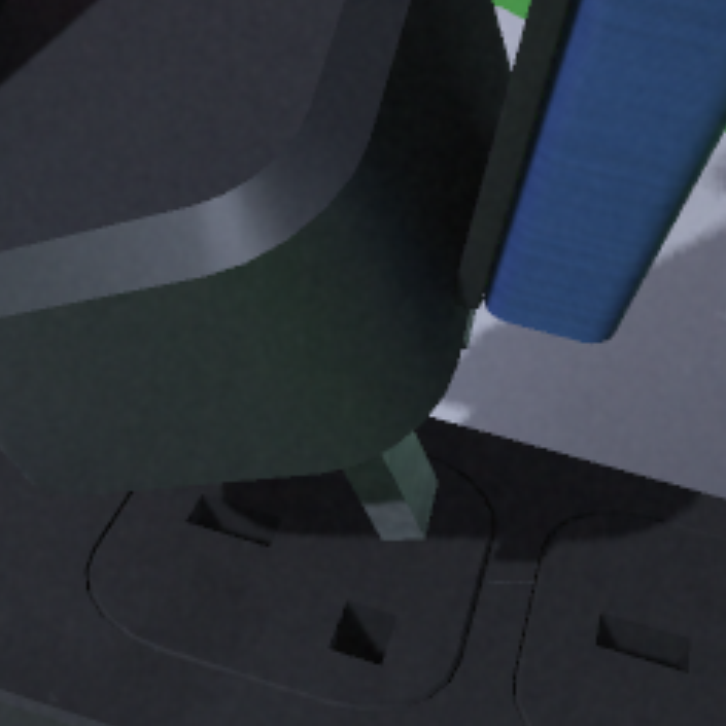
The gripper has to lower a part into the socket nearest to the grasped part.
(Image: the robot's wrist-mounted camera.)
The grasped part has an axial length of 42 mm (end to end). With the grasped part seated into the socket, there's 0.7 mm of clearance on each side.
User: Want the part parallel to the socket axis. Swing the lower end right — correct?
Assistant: no

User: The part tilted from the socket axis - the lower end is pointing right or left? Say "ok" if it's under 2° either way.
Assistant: right

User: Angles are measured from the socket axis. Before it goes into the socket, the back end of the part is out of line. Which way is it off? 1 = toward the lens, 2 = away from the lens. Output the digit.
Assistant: 1

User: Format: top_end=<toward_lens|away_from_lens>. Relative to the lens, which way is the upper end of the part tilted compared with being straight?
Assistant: top_end=toward_lens

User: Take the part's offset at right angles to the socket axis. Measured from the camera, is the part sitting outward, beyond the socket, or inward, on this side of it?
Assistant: Outward

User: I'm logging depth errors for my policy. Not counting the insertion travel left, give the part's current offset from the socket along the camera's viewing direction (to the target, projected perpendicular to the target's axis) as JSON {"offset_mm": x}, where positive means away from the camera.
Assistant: {"offset_mm": 1.9}

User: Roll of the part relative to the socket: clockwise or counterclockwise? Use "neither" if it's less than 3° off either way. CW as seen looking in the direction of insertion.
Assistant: neither
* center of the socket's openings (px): (301, 539)
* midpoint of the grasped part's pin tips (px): (341, 429)
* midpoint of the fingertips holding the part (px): (213, 152)
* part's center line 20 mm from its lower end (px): (259, 276)
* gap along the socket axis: 13.0 mm
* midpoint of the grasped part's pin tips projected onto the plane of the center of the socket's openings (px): (318, 532)
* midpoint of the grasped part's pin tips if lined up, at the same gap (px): (323, 436)
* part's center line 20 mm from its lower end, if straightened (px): (387, 232)
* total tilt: 34°
